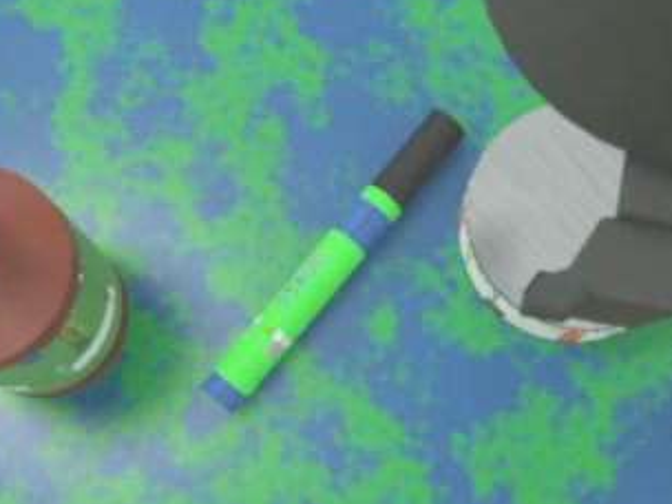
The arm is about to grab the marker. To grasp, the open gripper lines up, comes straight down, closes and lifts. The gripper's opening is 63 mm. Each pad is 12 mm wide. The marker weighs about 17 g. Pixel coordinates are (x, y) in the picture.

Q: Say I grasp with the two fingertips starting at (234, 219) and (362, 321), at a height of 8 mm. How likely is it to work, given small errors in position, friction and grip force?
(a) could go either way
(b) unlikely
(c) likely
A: a
